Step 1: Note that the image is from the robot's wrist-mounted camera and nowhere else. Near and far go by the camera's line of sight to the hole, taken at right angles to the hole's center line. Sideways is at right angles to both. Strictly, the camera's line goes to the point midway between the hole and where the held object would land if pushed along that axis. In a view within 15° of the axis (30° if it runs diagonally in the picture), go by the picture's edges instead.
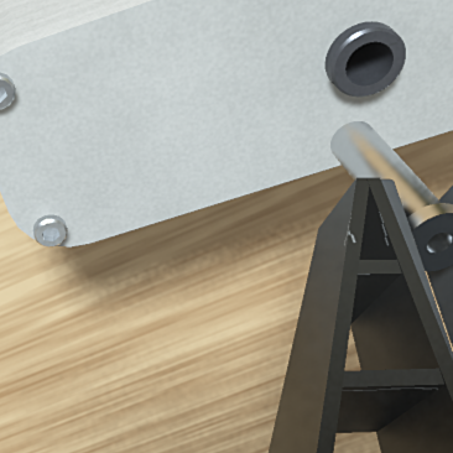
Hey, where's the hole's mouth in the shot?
(369, 64)
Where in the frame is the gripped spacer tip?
(352, 140)
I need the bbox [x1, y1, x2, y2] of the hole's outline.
[345, 41, 393, 85]
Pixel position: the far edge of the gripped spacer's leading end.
(364, 153)
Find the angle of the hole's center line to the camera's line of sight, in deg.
35°
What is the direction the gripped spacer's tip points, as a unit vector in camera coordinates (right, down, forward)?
[-0.08, -0.54, 0.84]
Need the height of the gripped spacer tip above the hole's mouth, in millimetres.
16.3 mm
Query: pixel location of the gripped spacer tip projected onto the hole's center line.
(418, 113)
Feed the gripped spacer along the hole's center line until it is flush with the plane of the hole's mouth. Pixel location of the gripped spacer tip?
(310, 89)
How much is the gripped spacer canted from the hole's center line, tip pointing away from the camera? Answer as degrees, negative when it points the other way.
-1
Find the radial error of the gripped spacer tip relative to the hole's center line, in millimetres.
9.3 mm
